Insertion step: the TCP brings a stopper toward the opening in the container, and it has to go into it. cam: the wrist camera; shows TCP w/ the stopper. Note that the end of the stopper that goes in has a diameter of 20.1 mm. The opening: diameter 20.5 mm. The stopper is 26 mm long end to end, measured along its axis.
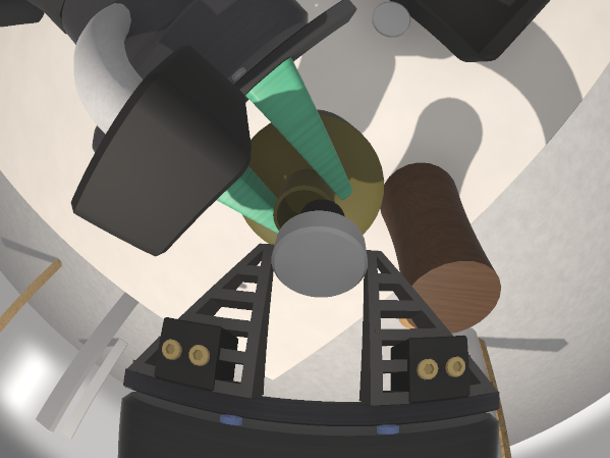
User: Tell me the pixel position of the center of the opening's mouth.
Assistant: x=304, y=216
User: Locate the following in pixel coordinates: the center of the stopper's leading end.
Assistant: x=322, y=218
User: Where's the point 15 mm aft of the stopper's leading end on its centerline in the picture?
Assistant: x=320, y=245
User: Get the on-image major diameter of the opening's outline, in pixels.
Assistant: 56 px
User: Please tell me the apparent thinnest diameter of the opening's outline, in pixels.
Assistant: 51 px
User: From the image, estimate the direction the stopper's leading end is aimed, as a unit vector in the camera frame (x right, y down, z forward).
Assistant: [0.04, -0.60, 0.80]
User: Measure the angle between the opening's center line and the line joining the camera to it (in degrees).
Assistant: 24°
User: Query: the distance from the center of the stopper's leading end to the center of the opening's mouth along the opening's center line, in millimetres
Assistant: 1.6 mm
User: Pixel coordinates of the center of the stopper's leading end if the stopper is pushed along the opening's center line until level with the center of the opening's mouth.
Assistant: x=322, y=217
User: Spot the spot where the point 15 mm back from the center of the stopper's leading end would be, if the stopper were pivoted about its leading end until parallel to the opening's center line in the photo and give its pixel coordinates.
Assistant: x=321, y=238
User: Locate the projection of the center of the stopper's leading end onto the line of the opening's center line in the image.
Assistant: x=304, y=218
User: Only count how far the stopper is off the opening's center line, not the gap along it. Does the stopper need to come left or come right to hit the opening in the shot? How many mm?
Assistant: Left, 6.5 mm
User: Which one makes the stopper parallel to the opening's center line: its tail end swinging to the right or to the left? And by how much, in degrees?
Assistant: Right, 1°
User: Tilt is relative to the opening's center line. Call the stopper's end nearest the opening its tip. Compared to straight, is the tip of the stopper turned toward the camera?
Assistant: Yes
